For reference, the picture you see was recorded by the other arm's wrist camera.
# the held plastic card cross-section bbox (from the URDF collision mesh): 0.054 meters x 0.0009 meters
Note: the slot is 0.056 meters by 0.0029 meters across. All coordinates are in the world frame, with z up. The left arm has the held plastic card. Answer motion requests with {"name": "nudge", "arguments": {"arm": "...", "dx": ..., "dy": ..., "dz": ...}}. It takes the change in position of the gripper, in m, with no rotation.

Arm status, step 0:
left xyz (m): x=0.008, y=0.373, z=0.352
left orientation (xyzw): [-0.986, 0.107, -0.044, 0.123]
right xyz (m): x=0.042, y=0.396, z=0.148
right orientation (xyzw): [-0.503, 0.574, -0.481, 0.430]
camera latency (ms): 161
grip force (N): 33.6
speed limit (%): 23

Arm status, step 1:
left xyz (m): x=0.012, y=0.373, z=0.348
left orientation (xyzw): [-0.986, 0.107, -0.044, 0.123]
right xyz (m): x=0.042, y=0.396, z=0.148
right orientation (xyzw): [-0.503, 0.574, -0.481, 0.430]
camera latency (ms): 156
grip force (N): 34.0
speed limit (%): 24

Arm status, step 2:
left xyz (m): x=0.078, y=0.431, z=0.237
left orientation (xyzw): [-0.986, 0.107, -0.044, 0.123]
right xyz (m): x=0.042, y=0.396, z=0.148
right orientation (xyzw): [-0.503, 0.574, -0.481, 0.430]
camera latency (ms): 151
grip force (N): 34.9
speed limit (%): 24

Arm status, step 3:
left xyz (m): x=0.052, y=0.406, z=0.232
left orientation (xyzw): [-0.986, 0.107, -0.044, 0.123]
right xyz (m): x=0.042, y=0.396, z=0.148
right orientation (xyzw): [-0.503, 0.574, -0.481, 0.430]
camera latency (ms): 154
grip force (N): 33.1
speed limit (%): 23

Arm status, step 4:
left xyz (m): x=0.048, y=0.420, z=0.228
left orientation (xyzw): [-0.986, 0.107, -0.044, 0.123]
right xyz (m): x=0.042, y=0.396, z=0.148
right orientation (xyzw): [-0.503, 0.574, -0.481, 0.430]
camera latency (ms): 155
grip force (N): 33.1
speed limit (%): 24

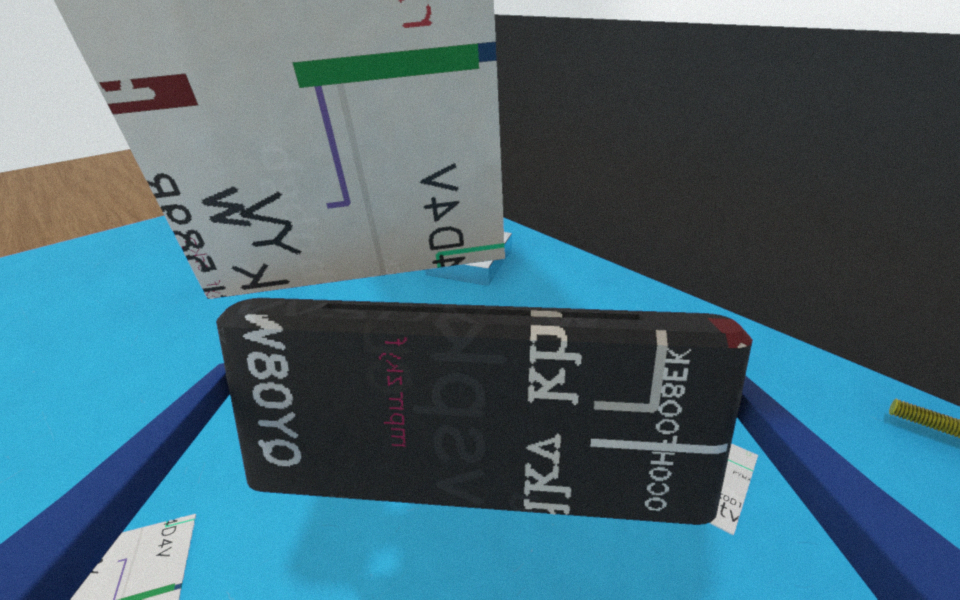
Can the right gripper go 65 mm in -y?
{"name": "nudge", "arguments": {"arm": "right", "dx": 0.000, "dy": -0.065, "dz": 0.000}}

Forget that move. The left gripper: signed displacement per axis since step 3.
x=-0.004, y=0.014, z=-0.004
